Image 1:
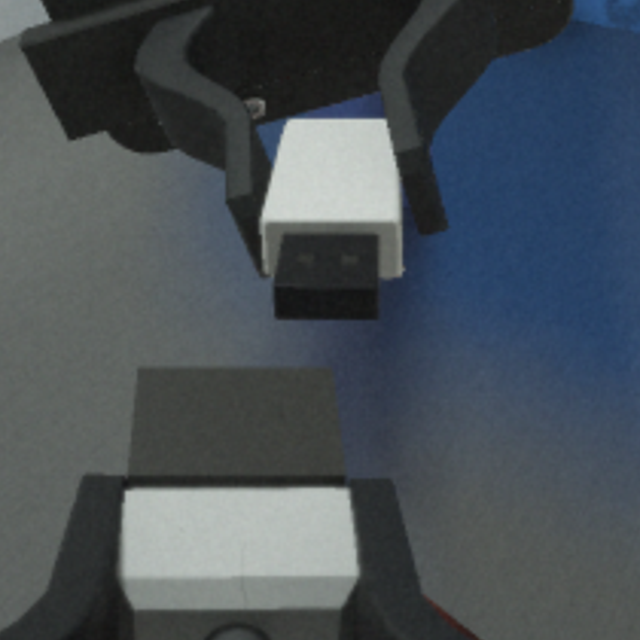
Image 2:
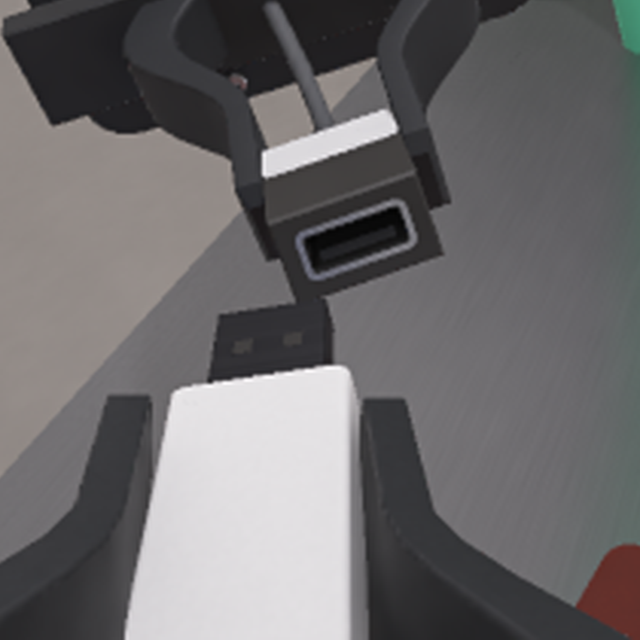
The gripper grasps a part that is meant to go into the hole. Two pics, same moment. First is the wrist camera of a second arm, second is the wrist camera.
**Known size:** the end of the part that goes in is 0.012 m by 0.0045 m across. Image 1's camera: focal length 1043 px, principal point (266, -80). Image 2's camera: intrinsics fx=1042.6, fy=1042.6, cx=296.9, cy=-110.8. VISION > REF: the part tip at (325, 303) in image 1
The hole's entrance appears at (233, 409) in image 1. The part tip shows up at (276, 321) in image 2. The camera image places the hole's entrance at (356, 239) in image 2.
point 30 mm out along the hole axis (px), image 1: (231, 224)
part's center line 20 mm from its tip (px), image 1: (334, 218)
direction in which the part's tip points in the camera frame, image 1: [-0.12, 0.21, -0.97]
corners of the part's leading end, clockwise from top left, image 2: (217, 313), (326, 296), (335, 330), (227, 346)
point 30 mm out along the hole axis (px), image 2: (394, 388)
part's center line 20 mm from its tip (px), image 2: (262, 477)
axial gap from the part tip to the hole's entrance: 14 mm
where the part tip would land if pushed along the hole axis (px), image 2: (271, 259)
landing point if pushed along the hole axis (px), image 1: (338, 399)
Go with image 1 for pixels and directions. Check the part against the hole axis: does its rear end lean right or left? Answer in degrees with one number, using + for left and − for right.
-8
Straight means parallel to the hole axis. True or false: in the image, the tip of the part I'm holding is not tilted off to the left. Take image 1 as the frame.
False
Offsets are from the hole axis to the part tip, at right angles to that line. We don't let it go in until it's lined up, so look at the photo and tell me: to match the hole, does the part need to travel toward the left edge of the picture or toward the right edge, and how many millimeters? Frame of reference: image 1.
Toward the left edge, 11 mm
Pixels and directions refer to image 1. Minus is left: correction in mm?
-11 mm
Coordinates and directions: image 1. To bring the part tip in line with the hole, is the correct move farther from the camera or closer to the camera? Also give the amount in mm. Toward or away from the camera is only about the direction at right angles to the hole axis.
0 mm
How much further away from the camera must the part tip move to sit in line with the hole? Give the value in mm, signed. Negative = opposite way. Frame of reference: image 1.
0
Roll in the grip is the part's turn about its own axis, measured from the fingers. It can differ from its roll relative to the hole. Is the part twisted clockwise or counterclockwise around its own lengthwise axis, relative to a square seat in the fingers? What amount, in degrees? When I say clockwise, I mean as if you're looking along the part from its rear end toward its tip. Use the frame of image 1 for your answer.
14 deg counterclockwise
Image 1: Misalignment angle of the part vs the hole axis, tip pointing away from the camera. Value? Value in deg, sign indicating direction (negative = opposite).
-9
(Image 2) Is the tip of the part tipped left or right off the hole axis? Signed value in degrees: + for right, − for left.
8
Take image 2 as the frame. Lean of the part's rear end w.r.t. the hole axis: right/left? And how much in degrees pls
8 deg left
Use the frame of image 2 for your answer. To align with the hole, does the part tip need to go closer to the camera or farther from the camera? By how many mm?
1 mm closer
